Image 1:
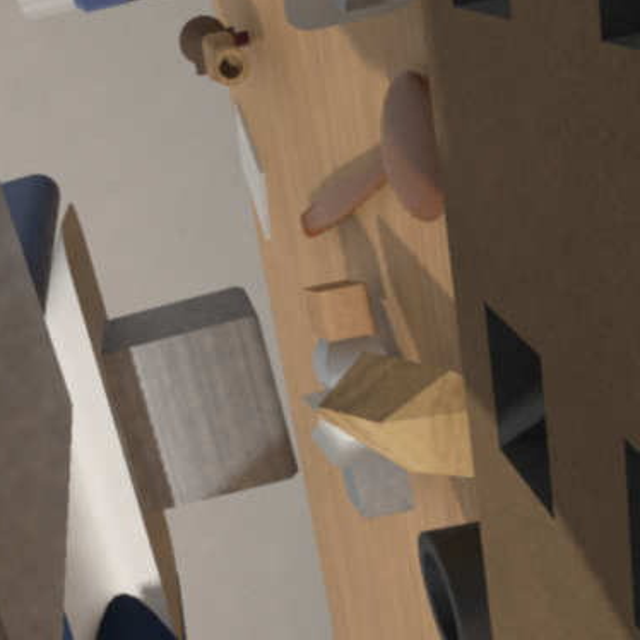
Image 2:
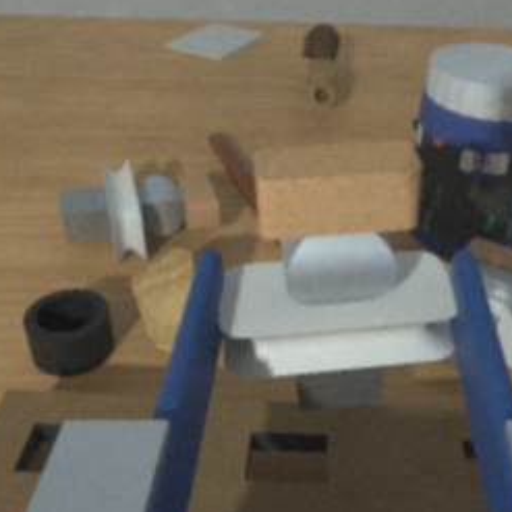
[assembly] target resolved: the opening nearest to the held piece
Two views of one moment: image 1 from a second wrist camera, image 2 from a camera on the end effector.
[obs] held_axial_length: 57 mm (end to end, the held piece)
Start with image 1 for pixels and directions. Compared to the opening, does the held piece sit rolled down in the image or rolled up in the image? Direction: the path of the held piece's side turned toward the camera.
Up
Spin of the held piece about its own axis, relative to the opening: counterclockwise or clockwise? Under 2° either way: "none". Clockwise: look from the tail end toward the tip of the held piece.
Counterclockwise
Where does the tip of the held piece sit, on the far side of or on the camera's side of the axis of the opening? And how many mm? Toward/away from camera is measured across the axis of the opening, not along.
6.5 mm to the camera's side
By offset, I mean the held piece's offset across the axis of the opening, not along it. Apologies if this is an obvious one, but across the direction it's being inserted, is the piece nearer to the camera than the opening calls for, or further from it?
nearer
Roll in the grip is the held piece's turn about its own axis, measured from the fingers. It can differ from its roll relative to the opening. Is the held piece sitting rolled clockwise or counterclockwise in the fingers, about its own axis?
Counterclockwise
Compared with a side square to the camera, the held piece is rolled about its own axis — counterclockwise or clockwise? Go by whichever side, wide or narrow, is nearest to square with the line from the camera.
Clockwise
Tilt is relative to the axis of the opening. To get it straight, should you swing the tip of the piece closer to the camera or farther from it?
farther
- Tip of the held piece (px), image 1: (270, 375)
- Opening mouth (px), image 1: (517, 406)
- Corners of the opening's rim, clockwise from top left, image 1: (483, 301), (540, 356), (554, 520), (499, 448)
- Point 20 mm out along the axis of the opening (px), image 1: (341, 440)
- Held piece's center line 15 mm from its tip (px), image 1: (138, 409)
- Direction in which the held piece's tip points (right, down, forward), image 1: [0.96, -0.26, -0.09]
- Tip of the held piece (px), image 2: (336, 385)
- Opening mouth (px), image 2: (287, 456)
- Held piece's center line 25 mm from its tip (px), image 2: (336, 298)
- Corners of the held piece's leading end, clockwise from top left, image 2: (296, 370), (369, 363), (379, 402), (301, 410)
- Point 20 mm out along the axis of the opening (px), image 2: (289, 400)
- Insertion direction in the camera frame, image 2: [-0.06, 0.82, 0.57]
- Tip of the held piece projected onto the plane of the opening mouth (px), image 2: (330, 462)
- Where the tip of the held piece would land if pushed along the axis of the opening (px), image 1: (515, 327)
